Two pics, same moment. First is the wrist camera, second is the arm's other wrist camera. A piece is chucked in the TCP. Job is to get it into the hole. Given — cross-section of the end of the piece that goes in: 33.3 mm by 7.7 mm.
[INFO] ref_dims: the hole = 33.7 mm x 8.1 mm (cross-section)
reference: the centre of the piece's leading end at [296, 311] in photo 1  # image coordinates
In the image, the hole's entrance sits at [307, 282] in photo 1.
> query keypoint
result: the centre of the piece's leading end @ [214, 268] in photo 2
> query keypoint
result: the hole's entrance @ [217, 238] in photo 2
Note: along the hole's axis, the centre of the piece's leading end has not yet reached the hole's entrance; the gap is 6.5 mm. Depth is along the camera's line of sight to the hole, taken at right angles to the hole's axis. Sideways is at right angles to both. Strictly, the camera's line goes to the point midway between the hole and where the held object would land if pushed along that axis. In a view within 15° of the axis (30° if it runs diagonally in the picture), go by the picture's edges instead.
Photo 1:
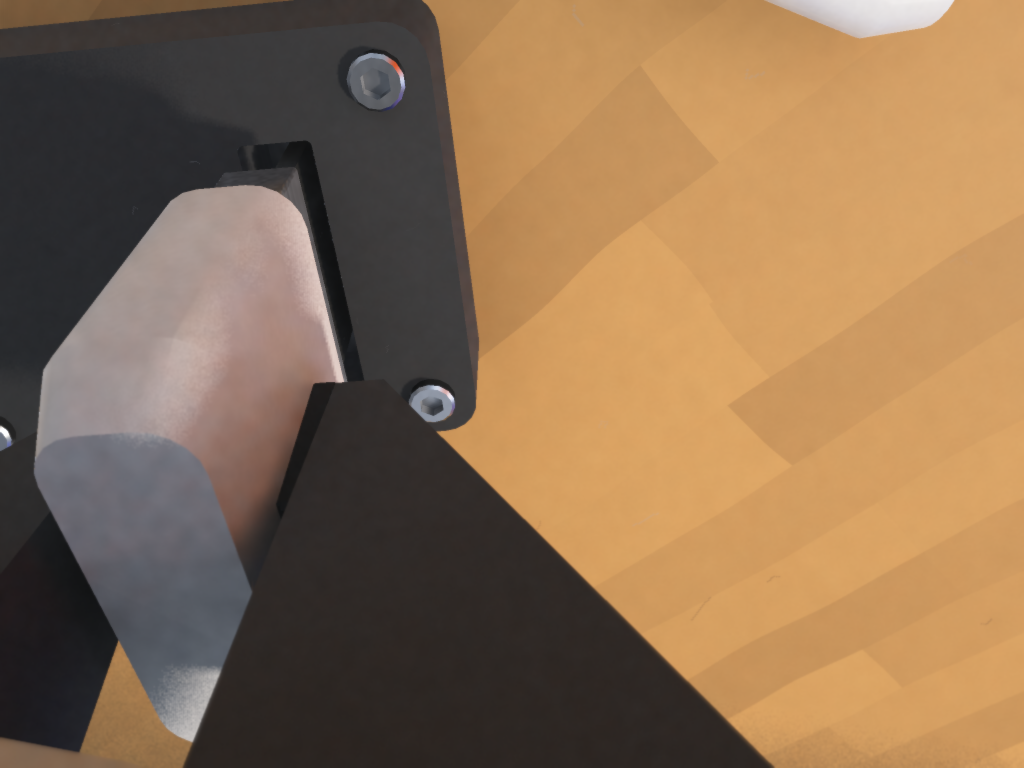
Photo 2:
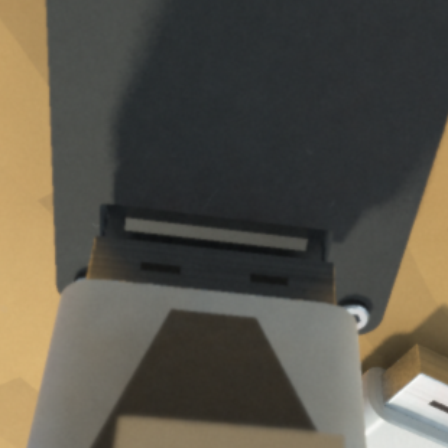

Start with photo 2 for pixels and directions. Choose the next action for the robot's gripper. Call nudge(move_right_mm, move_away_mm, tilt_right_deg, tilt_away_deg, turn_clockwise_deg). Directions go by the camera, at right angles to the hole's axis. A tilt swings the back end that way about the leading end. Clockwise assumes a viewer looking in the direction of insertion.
nudge(0.1, 0.1, 0, 0, 0)

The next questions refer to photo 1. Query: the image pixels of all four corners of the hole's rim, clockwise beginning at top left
[235, 146], [310, 140], [368, 396], [305, 401]

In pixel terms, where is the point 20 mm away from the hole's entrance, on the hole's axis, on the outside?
[271, 379]

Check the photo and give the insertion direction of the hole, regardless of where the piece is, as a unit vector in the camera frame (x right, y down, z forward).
[0.00, -0.58, 0.81]

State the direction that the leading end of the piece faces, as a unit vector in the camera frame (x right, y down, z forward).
[0.00, -0.58, 0.82]

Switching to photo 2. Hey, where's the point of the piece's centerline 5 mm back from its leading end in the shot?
[212, 292]

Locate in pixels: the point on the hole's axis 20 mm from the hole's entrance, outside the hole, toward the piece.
[210, 337]

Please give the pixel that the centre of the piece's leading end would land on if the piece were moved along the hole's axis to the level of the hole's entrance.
[216, 237]

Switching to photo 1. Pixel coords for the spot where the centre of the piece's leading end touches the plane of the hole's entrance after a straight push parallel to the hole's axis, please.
[307, 283]

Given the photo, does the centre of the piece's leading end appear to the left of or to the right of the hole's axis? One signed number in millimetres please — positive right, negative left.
0.0
